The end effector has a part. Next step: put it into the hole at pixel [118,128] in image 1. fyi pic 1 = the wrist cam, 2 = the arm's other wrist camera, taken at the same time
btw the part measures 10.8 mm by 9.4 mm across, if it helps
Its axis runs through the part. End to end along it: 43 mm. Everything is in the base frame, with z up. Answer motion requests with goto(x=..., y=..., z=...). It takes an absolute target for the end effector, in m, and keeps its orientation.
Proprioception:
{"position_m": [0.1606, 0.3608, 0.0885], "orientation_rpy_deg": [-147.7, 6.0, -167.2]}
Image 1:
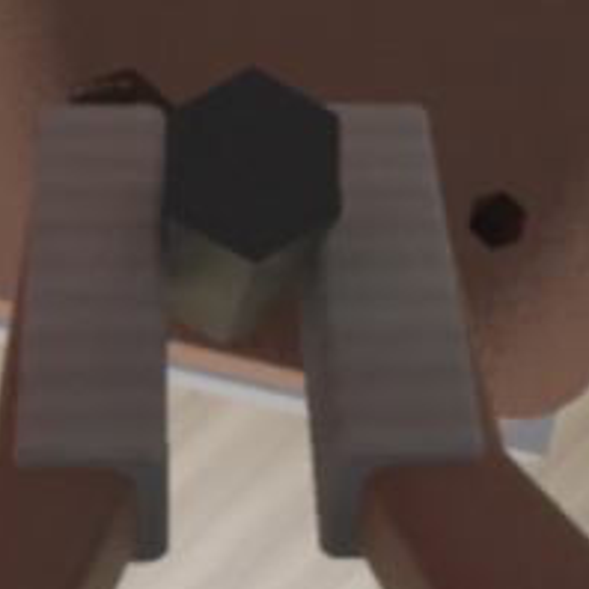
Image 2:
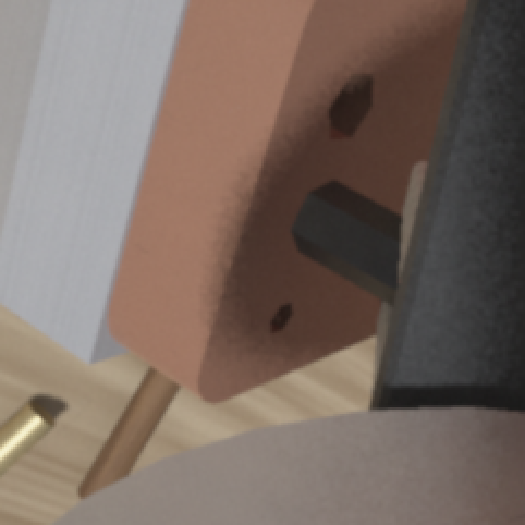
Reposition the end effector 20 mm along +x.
goto(x=0.1806, y=0.3608, z=0.0885)
